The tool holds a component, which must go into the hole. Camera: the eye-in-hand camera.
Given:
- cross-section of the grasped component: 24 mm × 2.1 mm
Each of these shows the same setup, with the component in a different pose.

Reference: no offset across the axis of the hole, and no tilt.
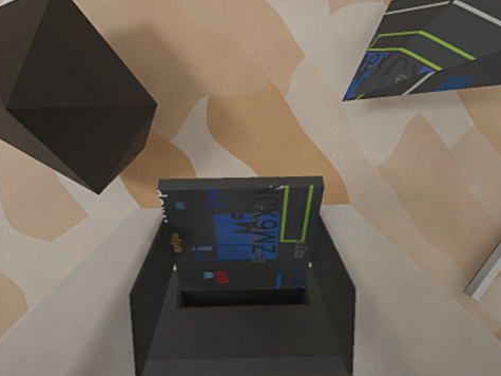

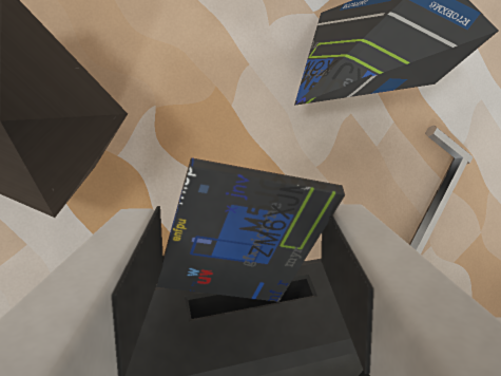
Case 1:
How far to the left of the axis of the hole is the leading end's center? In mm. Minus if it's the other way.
6.8
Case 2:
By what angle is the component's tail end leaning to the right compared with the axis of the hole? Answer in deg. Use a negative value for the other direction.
7
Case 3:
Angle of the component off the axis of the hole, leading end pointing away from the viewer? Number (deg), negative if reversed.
-4
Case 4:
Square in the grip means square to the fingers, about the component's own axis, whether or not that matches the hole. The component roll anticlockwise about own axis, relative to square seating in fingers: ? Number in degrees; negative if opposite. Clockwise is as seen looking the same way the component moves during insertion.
1
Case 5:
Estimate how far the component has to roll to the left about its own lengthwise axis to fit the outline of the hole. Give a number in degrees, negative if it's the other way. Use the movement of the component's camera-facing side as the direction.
-13
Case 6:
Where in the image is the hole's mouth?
(252, 296)
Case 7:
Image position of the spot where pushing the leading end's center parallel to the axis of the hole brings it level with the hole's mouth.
(216, 301)
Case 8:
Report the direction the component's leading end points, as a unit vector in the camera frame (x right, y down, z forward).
[-0.27, 0.75, 0.61]
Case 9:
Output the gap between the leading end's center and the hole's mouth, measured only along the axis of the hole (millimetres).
4.7

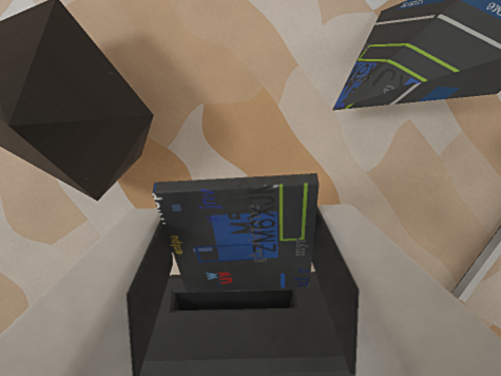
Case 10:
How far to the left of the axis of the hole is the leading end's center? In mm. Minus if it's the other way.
-3.0
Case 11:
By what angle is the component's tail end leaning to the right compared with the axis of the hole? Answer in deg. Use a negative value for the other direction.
-3
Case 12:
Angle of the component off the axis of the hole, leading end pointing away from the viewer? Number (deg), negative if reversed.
0
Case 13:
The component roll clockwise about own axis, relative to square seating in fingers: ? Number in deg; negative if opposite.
0
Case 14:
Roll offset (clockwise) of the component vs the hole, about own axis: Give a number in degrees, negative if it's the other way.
0
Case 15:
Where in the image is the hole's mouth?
(233, 299)
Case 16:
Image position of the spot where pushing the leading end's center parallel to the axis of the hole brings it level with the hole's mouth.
(247, 306)
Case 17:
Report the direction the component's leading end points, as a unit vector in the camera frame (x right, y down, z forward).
[0.06, 0.71, 0.70]
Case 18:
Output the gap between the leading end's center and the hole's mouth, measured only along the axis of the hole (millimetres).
9.7

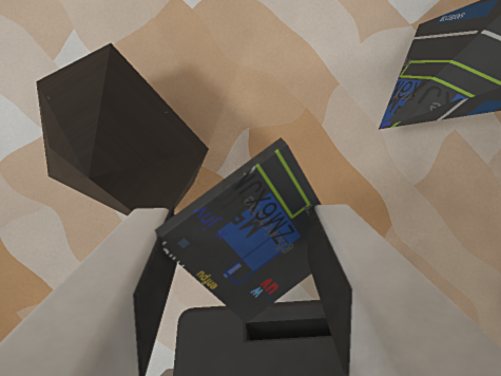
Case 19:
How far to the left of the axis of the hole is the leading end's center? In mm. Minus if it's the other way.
1.7
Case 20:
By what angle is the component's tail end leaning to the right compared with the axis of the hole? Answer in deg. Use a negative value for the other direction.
-19
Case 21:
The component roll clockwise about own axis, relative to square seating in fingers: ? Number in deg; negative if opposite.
-26
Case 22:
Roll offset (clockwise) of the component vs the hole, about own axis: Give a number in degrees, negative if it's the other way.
-26
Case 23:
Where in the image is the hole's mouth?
(303, 327)
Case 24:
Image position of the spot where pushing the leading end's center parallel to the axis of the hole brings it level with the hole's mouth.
(295, 322)
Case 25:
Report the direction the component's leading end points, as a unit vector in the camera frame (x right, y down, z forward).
[0.42, 0.65, 0.63]
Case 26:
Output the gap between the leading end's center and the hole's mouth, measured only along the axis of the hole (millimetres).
19.6

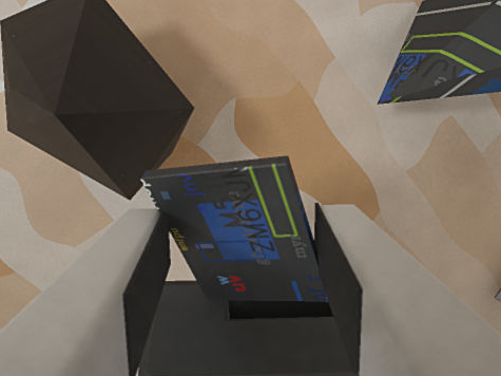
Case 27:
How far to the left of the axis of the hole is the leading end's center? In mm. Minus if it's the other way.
5.4
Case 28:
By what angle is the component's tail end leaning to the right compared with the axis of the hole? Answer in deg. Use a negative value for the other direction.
-18
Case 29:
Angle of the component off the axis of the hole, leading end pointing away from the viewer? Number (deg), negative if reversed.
-9
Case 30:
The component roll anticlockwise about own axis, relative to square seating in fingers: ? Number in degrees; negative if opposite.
-14
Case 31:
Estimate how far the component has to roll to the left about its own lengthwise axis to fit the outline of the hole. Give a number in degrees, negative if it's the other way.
-12
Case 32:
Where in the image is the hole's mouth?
(293, 306)
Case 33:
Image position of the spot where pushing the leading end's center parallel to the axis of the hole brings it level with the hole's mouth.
(265, 306)
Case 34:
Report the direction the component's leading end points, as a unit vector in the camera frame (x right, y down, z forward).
[0.29, 0.81, 0.52]
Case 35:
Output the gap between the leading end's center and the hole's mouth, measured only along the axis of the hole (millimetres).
4.3

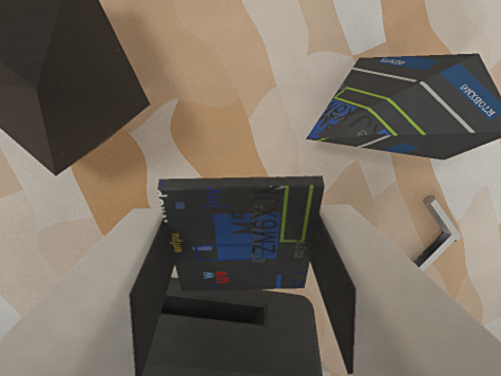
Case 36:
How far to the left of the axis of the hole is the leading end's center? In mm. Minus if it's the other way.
-2.9
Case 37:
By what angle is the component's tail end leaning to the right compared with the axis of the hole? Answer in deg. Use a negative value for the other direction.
-20
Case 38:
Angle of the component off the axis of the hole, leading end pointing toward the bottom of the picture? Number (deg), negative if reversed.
1
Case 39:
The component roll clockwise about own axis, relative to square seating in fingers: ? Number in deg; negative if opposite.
0
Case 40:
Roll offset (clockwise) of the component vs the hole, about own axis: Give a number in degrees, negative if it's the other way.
0
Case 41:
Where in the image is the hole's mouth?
(210, 308)
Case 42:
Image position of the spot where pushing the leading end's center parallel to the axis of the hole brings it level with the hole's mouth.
(222, 312)
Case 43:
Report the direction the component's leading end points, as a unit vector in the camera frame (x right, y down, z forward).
[0.00, 0.71, 0.70]
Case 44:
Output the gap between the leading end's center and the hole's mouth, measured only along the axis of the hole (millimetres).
13.6

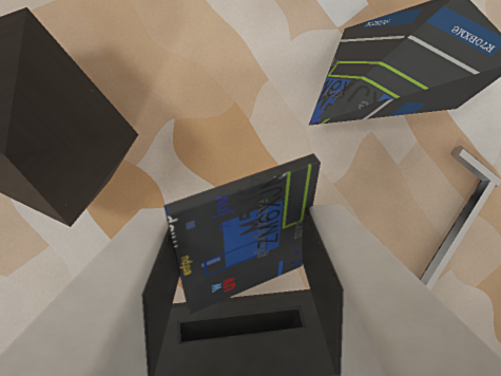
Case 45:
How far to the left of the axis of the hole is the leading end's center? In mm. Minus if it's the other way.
1.0
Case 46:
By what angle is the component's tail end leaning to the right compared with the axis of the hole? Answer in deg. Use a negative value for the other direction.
-6
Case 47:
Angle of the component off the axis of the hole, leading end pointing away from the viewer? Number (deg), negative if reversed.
2
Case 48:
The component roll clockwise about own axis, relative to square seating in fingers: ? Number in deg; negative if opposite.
-23
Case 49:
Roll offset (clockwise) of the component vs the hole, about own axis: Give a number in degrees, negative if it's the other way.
-15
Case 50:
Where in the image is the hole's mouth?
(242, 323)
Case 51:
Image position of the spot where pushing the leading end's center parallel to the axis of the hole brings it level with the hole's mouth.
(240, 311)
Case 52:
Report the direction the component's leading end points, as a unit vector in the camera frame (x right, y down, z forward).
[0.00, 0.71, 0.70]
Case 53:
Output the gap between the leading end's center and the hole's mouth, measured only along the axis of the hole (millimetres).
11.7

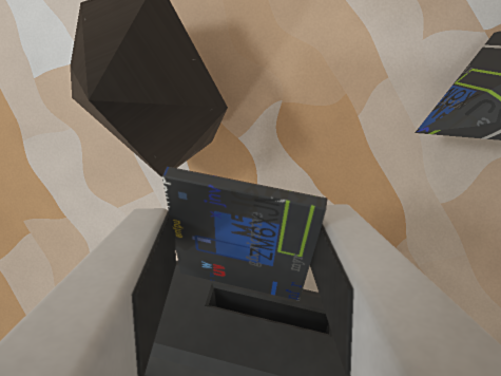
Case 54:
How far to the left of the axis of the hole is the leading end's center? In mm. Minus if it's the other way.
6.1
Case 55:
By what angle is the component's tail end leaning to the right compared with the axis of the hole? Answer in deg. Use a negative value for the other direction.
2
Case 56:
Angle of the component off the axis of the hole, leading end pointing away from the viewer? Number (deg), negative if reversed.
0
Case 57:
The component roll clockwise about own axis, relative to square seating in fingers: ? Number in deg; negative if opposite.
14
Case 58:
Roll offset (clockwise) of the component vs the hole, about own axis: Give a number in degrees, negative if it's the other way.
-1
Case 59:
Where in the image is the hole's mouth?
(269, 308)
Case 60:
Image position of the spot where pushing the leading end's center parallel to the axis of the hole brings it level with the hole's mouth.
(240, 302)
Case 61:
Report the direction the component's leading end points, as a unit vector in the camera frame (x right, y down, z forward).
[-0.03, 0.68, 0.73]
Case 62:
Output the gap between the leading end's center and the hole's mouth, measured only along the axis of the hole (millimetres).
10.0
